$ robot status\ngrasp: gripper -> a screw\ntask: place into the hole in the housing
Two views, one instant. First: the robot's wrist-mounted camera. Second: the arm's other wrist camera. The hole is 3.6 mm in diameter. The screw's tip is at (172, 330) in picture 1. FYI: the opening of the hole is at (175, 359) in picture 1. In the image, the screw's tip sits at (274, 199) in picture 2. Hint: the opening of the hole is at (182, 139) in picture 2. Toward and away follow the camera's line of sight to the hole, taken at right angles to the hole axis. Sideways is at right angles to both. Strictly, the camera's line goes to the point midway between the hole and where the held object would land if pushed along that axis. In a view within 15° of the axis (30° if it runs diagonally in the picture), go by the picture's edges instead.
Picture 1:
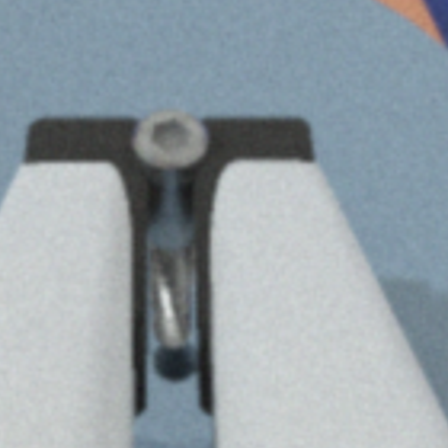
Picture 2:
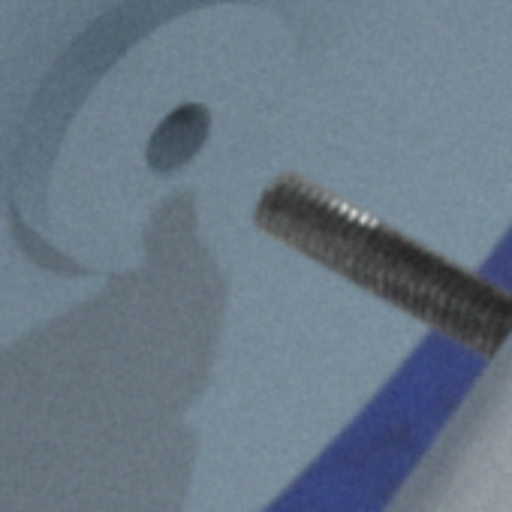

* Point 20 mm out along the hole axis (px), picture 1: (172, 240)
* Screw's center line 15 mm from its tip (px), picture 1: (171, 211)
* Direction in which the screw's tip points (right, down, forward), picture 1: [-0.09, 0.59, 0.80]
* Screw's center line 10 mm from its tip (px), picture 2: (473, 311)
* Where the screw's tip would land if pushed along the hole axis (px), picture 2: (183, 136)
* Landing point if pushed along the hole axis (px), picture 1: (172, 359)

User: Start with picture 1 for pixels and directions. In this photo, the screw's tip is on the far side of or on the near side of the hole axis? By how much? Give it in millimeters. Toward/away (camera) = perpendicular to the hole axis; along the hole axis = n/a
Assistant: 0.0 mm

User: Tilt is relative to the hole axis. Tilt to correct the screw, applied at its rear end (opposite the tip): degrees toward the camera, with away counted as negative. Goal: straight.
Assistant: 8°
